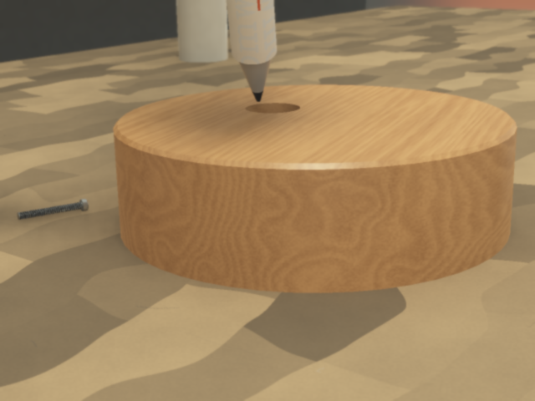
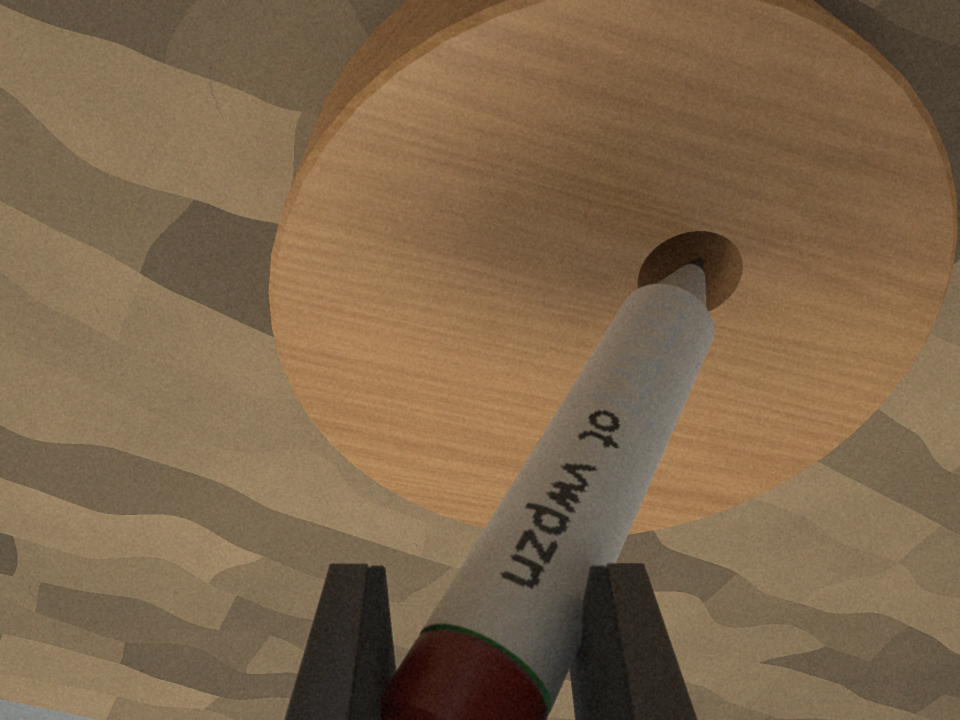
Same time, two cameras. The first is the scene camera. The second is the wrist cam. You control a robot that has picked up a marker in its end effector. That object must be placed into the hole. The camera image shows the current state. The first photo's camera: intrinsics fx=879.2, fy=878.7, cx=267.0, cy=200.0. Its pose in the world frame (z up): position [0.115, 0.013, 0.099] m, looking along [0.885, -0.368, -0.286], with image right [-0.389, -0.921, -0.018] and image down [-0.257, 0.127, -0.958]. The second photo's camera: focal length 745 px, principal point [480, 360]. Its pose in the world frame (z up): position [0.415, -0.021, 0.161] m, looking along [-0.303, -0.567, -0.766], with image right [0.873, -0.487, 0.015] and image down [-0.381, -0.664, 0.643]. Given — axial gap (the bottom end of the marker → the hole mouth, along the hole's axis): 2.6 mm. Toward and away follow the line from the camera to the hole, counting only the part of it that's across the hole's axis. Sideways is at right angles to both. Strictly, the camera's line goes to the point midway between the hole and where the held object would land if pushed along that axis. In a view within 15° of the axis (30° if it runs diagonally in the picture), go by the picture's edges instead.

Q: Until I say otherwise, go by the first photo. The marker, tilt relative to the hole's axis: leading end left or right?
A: Right
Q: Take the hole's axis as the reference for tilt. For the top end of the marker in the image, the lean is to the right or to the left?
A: left
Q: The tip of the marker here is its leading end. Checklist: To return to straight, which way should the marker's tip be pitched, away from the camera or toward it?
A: The tip should be pitched 28° toward the camera.
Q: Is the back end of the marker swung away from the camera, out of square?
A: No
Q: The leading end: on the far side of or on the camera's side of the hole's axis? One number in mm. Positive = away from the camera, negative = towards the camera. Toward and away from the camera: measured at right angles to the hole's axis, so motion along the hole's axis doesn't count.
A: +1
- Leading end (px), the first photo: [258, 100]
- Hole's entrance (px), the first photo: [272, 107]
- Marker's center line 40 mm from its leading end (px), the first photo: [250, 7]
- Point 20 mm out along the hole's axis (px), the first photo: [271, 53]
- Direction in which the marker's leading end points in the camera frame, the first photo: [0.06, 0.71, 0.70]
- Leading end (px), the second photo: [699, 260]
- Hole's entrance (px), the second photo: [689, 276]
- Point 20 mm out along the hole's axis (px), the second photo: [715, 339]
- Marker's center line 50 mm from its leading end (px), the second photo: [611, 429]
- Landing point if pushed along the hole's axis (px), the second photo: [696, 253]
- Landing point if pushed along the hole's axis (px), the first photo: [258, 107]
